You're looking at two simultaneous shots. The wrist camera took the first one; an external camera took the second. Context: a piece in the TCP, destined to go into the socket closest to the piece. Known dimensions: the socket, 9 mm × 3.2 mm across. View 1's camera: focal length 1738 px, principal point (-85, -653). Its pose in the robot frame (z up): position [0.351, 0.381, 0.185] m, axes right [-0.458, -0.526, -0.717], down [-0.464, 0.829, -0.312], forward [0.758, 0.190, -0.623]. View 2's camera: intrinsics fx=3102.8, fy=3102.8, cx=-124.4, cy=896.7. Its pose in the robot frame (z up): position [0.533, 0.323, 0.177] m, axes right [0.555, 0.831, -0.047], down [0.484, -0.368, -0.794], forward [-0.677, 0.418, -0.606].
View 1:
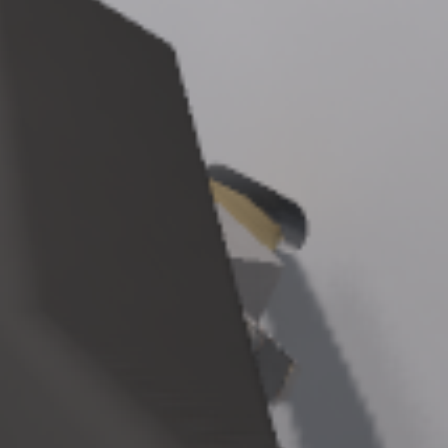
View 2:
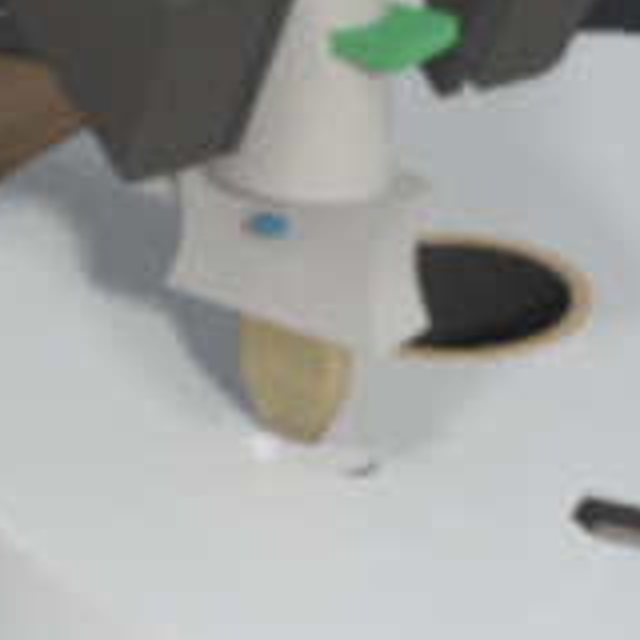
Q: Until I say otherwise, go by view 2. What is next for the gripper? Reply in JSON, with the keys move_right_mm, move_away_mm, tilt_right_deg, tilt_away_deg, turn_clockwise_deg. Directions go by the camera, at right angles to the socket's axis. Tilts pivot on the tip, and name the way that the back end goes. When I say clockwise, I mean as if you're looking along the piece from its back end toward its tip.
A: {"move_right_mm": 1.3, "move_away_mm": -0.8, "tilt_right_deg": 0, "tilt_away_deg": 1, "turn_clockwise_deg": -13}
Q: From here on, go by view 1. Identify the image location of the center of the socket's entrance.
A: (251, 207)
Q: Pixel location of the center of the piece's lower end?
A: (259, 219)
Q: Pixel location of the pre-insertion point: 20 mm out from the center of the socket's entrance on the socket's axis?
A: (50, 204)
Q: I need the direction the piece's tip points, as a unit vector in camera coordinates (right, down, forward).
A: [0.71, 0.33, 0.62]
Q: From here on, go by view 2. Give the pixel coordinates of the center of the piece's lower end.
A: (291, 433)
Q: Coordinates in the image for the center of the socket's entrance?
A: (310, 454)
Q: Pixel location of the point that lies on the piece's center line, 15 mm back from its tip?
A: (298, 216)
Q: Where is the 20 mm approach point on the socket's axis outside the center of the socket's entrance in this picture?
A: (323, 159)
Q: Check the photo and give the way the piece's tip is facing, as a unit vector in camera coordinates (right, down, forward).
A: [0.06, 0.79, 0.62]
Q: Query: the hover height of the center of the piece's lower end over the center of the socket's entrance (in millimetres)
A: 1.0
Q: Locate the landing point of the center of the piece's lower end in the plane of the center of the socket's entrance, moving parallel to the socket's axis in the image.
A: (291, 448)
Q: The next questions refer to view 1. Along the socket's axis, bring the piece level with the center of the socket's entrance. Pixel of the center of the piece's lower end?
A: (268, 219)
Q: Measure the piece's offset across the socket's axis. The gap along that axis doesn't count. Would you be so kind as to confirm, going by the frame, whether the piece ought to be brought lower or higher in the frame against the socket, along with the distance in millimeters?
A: Higher, 0.7 mm
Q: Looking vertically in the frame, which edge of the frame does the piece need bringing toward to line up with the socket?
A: The top edge
